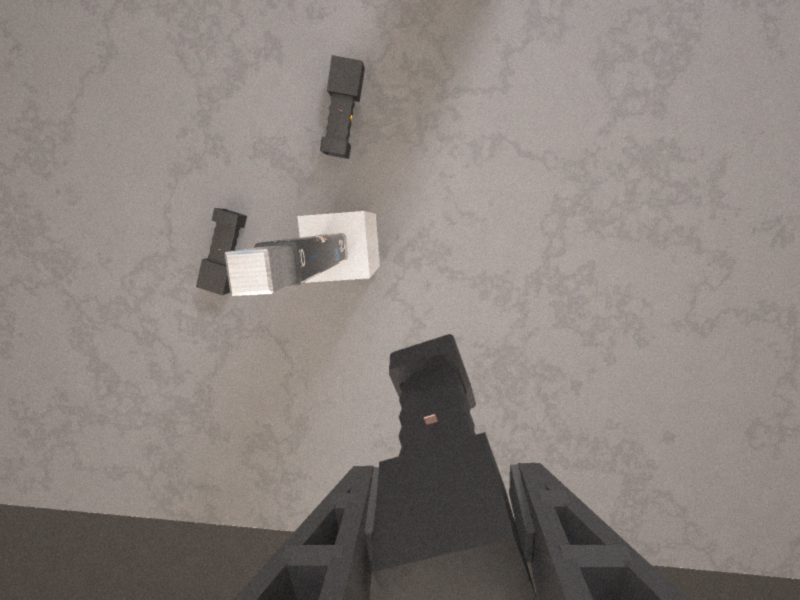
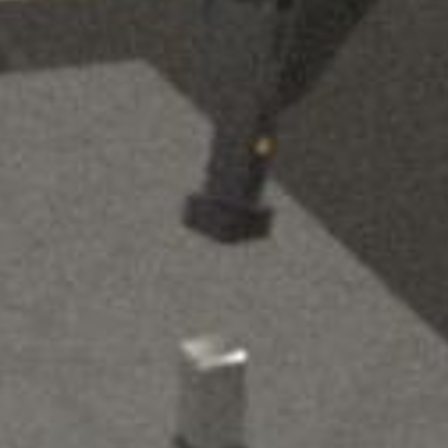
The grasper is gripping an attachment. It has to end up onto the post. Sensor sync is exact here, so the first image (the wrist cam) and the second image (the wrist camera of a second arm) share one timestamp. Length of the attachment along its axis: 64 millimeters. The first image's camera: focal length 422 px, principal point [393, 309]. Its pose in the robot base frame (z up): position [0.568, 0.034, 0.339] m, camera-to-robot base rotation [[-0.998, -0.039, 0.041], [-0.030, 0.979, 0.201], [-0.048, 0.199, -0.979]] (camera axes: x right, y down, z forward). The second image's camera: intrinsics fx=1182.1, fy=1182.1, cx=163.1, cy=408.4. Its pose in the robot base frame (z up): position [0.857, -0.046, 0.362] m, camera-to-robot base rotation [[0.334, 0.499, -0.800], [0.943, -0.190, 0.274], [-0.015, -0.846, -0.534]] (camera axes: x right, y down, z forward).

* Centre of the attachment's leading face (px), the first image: [430, 370]
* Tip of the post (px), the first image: [247, 273]
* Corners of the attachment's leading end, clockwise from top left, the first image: [388, 352], [452, 332], [472, 387], [410, 405]
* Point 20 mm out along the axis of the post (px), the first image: [216, 282]
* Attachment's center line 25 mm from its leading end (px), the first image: [437, 424]
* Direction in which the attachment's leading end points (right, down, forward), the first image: [0.02, -0.39, 0.92]
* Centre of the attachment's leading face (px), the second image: [225, 231]
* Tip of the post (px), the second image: [211, 348]
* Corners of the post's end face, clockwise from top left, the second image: [179, 343], [220, 332], [242, 353], [200, 363]
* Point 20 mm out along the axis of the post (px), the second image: [211, 275]
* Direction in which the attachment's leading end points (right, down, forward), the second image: [-0.16, 0.88, 0.44]
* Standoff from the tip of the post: 5 mm
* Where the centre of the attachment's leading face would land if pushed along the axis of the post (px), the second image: [224, 246]
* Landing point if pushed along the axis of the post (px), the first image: [430, 365]
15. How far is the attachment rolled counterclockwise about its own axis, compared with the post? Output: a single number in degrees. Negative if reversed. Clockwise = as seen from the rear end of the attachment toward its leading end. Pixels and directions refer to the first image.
+16
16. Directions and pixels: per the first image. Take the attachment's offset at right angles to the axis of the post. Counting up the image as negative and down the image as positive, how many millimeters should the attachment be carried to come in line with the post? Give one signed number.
-28 mm
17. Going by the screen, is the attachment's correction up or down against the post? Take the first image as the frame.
The correction is up on the screen.
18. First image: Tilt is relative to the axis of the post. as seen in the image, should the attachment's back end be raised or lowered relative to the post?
it should be raised.
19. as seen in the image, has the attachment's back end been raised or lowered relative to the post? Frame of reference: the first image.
it's been lowered.
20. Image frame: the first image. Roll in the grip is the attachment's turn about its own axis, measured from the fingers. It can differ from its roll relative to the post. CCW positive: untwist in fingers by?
-15°
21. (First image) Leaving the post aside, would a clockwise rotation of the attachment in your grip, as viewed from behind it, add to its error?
No
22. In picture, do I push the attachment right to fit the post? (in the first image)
No
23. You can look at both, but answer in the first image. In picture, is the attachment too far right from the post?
Yes
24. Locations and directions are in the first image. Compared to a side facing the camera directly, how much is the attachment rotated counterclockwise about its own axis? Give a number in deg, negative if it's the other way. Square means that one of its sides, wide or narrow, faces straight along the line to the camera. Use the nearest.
+13
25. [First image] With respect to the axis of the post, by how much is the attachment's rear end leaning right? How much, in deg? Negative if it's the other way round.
+1
